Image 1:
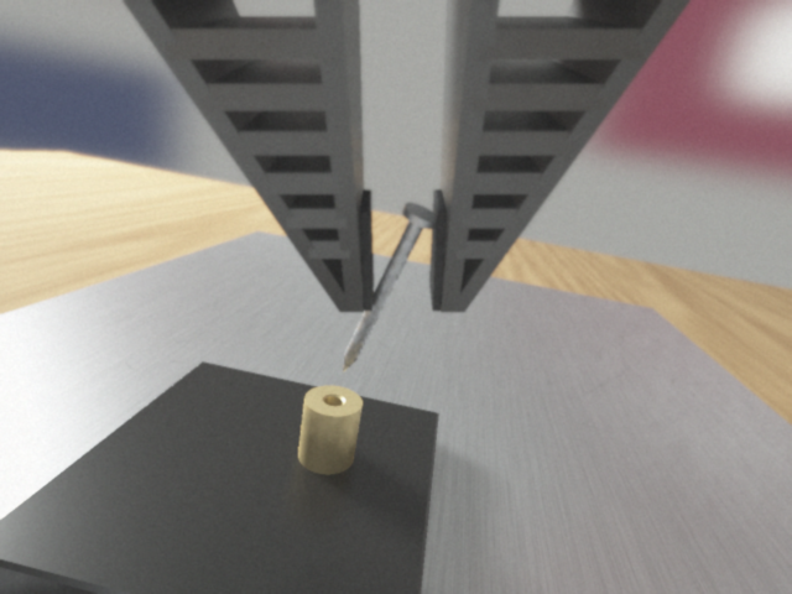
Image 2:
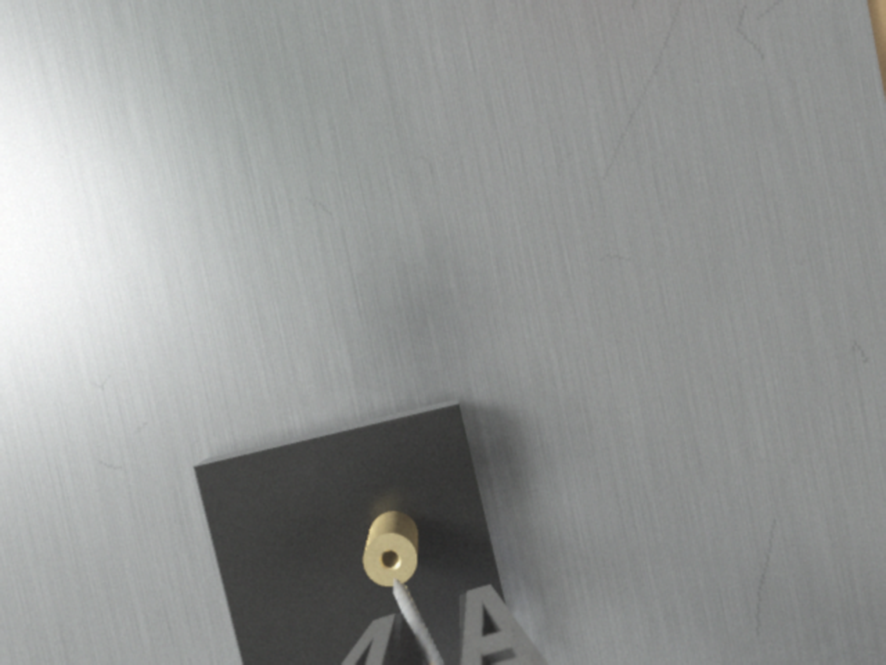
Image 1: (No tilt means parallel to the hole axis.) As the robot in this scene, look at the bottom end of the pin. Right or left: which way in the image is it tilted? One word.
left
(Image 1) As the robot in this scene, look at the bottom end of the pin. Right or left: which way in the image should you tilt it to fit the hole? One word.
right
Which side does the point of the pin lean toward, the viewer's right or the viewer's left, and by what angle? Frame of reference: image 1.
The viewer's left, 14°
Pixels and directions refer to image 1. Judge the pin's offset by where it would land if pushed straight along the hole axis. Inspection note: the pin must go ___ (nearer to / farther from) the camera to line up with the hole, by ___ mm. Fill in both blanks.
Farther from, 1 mm
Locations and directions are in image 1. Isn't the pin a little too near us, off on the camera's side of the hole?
Yes
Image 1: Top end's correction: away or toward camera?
away
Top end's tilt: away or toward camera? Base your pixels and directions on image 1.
toward
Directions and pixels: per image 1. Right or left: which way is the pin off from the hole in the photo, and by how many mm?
Right, 1 mm
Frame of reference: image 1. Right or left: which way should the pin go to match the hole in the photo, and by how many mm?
Left, 1 mm
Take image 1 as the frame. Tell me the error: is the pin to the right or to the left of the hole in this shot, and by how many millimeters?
To the right, 1 millimeter
